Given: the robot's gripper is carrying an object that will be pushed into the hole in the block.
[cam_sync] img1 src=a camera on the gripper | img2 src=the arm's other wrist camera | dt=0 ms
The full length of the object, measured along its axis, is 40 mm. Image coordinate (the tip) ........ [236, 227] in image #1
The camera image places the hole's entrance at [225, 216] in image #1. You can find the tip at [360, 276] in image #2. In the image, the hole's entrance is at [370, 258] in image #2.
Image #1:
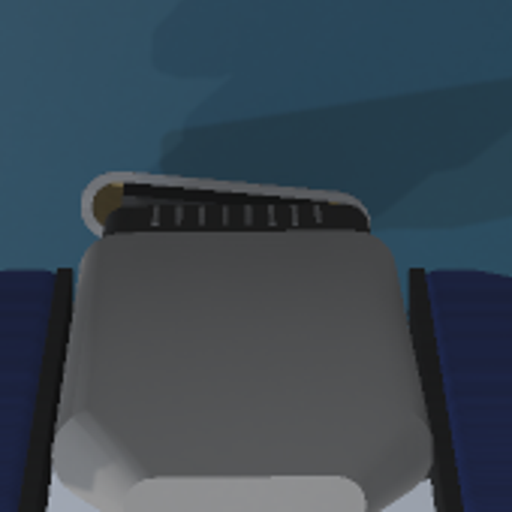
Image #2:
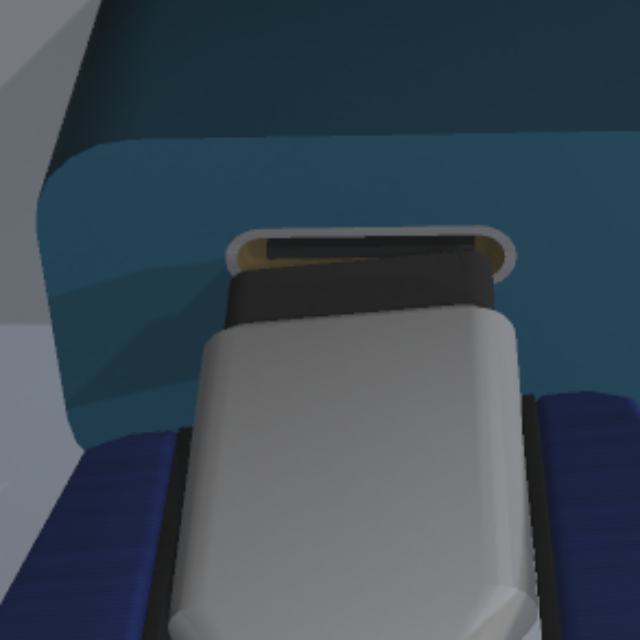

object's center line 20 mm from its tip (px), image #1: [240, 347]
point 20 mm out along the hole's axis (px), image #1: [225, 354]
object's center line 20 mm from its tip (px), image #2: [355, 462]
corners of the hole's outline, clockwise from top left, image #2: [237, 237], [502, 234], [502, 277], [241, 281]
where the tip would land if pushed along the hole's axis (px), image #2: [360, 260]
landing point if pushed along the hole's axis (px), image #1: [236, 214]
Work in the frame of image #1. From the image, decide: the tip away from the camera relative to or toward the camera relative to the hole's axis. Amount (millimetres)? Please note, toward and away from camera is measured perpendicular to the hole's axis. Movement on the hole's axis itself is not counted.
toward, 0.2 mm
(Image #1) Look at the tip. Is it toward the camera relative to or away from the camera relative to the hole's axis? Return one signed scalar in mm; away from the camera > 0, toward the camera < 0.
-0.2
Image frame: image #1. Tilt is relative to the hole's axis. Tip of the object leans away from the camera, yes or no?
Yes
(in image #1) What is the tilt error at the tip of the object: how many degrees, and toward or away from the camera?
6° away from the camera
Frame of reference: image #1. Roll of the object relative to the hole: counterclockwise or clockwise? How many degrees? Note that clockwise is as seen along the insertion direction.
counterclockwise, 6°
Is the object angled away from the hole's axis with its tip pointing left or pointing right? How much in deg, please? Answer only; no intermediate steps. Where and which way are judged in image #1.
left, 1°
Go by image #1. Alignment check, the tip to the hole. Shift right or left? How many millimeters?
left, 1.0 mm
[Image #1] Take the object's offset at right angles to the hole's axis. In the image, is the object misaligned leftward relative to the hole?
No
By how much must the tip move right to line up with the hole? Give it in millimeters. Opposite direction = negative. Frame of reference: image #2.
1.0
